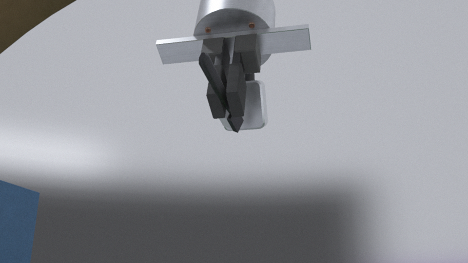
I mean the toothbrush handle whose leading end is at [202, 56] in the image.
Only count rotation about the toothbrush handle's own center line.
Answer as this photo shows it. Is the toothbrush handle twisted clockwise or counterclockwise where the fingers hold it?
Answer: Clockwise

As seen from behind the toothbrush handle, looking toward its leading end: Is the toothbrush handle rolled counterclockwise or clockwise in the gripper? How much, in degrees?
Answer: 25 degrees counterclockwise

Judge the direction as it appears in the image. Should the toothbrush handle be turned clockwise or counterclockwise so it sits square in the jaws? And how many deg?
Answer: 25 degrees counterclockwise
